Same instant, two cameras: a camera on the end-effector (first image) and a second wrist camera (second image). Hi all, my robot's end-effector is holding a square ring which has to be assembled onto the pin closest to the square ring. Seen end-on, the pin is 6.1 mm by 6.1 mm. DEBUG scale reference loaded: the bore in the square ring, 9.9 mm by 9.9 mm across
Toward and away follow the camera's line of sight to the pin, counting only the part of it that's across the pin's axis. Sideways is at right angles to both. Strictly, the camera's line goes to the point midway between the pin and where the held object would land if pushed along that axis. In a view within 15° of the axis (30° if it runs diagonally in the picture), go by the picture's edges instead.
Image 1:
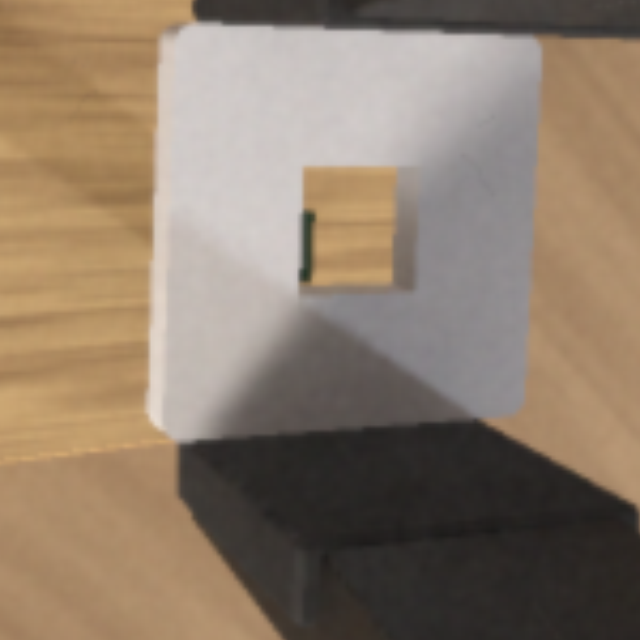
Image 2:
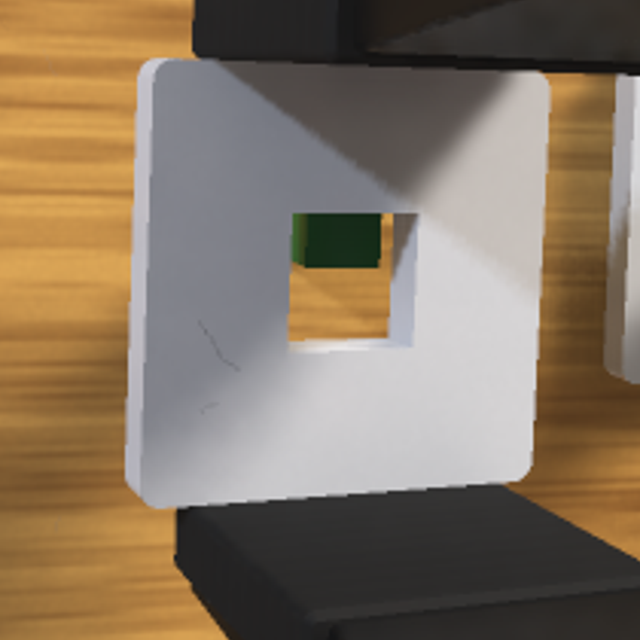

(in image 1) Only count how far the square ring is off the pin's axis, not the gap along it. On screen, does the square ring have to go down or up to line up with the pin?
Down
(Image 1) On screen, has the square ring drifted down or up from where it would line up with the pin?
Up
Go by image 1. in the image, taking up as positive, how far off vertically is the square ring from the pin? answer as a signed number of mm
+3 mm
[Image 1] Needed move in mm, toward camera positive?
1 mm
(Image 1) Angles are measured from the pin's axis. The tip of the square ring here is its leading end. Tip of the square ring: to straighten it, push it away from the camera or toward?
Toward
